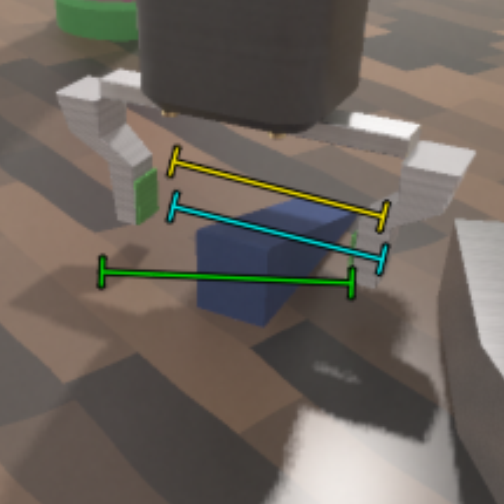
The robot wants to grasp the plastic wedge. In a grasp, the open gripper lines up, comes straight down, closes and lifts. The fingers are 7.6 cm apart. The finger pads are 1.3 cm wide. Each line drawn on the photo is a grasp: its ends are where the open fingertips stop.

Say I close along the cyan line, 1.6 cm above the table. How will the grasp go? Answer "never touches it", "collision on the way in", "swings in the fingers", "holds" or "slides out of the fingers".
holds
